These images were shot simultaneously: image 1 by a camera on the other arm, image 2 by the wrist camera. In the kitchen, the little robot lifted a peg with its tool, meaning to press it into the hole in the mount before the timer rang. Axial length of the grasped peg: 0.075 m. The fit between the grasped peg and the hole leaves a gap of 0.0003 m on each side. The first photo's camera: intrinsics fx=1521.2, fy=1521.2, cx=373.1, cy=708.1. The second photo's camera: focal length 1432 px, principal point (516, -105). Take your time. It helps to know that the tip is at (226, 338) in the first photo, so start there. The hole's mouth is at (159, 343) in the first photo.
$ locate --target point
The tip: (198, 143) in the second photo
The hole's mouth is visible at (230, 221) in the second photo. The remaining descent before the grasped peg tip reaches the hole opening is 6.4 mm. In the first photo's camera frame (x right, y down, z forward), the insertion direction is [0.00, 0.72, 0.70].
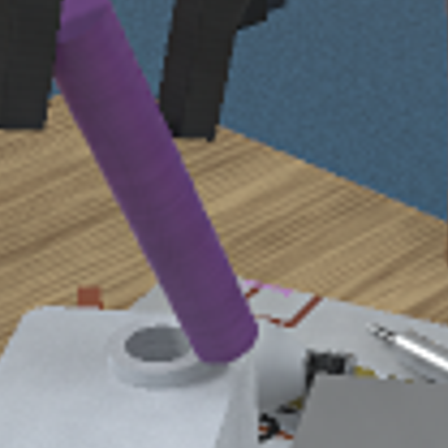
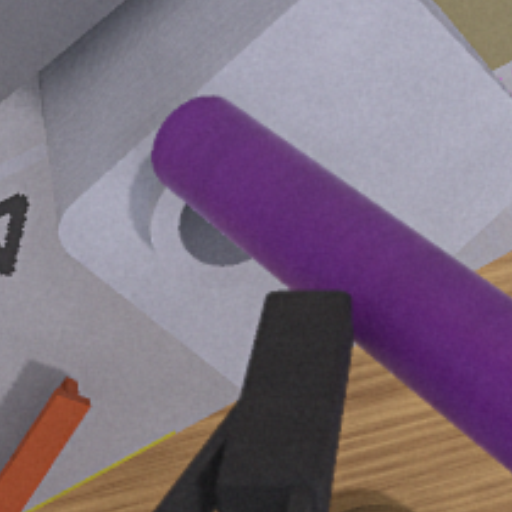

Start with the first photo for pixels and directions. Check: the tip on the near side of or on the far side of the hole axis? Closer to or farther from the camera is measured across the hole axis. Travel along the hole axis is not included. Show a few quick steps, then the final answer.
The first photo: tip at (226, 338), hole at (159, 343)
The second photo: tip at (198, 143), hole at (230, 221)
Let g be the gap along the axis, d the offset away from the first photo's camera, and s the offset to the right in the first photo
s ≈ 13.8 mm
In the first photo it looks 0.0 mm out along the axis: 0.86 g + 0.5 d - 0.01 s = 0.0
In the second photo it looks -0.6 mm across the axis (right is positive): -0.77 d - 0.63 s = -0.6
Solving: g = 6.3 mm, d = -10.5 mm
Answer: near side

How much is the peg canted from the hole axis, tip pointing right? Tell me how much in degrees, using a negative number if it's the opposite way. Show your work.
Tip at (226, 338)
50 mm back along its center line: (129, 139)
If it were straight, that would be at (208, 94)
The difference has a component of 82.7 px left
At about 5.59 px/mm, that's 82.7 / 5.59 = 14.8 mm
Its rear end leans asin(14.8 / 50) = 17° that way, so its tip points right
Answer: 17

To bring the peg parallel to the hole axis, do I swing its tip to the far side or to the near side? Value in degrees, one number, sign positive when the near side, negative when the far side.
12

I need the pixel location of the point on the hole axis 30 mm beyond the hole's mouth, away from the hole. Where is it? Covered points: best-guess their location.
(145, 209)

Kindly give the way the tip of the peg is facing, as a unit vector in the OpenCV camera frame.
[0.26, 0.51, 0.82]

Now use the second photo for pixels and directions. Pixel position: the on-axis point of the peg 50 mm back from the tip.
(421, 312)

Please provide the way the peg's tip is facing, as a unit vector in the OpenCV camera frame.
[-0.66, -0.26, 0.70]

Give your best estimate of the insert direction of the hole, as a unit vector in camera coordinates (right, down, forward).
[-0.35, -0.30, 0.89]

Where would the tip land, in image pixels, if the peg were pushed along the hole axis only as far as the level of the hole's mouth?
(191, 123)

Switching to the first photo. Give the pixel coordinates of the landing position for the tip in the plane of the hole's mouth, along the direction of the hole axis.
(228, 365)

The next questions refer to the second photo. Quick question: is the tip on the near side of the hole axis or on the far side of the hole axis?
near side

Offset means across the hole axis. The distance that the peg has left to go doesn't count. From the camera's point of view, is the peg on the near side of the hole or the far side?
The near side.
